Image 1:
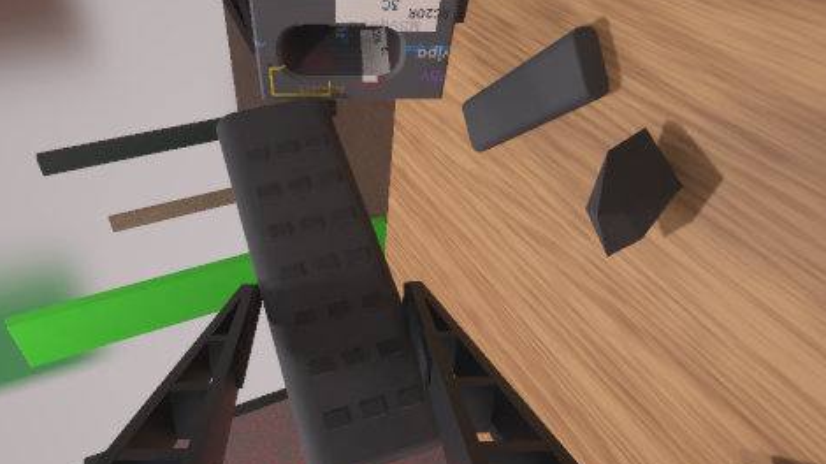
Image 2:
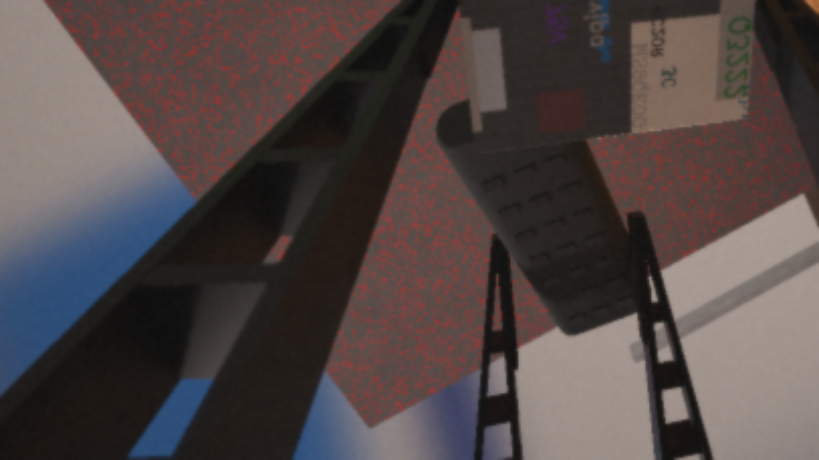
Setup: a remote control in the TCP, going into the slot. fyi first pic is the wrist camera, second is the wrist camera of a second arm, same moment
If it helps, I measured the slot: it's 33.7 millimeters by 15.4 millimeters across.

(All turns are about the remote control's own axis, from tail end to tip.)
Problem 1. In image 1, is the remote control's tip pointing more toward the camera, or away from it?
Away
